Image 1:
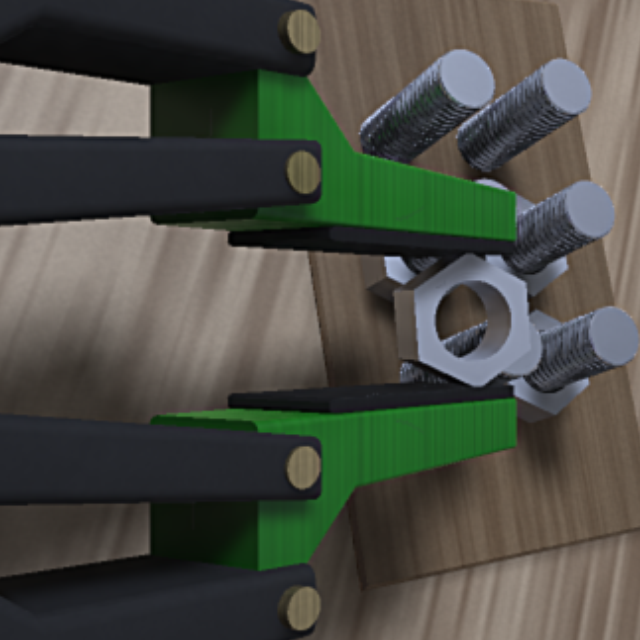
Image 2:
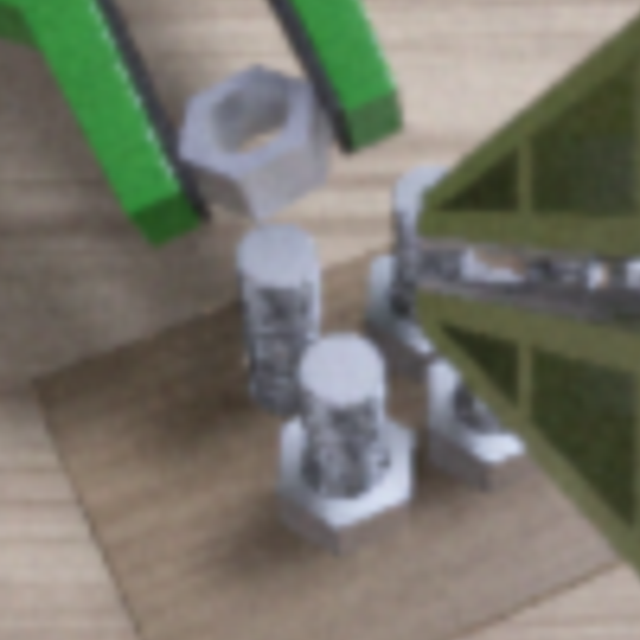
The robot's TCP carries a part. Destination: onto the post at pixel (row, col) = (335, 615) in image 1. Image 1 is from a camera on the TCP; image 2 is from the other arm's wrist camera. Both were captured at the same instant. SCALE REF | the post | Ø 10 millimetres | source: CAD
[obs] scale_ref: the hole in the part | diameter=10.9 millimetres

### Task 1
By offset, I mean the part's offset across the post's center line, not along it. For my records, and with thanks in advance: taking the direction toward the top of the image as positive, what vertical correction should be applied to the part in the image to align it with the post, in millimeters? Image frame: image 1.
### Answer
-12 mm

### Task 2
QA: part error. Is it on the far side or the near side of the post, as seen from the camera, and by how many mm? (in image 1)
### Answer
Near side, 27 mm

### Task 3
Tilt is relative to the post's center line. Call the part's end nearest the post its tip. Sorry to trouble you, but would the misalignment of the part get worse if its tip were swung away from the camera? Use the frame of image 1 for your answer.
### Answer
Yes

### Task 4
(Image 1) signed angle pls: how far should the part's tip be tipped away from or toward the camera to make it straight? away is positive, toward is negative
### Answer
-11°

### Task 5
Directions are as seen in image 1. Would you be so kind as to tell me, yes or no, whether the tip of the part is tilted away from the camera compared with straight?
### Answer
Yes

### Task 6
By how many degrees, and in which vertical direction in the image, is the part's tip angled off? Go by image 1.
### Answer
10° up

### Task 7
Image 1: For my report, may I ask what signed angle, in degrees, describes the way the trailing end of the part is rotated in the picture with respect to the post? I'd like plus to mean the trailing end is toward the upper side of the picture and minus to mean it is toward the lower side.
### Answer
-10°
